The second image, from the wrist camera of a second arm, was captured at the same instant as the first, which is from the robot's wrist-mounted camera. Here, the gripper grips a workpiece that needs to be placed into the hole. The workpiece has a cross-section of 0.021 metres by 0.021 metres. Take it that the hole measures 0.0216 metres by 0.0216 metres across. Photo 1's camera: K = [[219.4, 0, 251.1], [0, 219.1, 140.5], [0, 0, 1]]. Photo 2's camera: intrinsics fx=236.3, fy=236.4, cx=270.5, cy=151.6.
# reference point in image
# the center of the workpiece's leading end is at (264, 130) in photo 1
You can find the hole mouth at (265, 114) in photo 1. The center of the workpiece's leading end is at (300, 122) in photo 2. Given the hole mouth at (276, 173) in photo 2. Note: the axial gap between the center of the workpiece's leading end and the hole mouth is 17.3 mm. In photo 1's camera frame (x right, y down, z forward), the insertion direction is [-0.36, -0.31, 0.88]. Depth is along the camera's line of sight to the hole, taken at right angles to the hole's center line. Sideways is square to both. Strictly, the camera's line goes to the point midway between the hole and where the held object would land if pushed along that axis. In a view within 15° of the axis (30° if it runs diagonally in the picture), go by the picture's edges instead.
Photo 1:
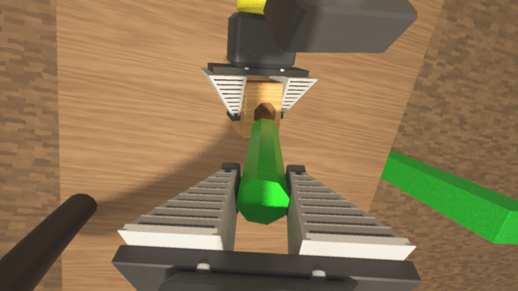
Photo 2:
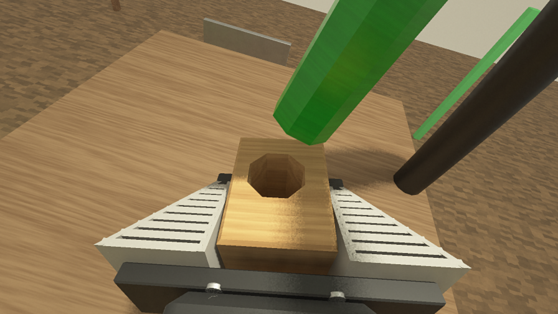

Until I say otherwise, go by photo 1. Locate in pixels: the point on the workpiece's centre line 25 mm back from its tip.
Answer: (263, 140)
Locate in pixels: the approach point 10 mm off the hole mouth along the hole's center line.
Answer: (269, 116)
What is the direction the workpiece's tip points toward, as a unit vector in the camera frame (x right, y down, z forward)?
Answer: [0.06, -0.34, 0.94]
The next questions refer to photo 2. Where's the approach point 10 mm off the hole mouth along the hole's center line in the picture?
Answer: (277, 155)
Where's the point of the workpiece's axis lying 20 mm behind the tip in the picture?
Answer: (333, 75)
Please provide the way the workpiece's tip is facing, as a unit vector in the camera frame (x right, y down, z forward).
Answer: [-0.42, 0.63, 0.65]
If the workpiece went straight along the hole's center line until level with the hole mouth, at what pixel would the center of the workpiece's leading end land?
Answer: (296, 155)
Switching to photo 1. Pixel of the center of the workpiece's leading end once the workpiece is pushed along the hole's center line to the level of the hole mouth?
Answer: (256, 125)
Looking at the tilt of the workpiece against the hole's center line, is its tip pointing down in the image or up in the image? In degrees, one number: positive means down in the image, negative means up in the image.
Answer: -13
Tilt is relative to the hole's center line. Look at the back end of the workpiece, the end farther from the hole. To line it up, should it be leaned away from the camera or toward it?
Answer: Away
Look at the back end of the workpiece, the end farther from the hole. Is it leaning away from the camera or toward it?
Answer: Toward it
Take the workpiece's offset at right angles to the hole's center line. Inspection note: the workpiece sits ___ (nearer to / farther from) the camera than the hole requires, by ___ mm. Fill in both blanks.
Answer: Nearer to, 1.9 mm
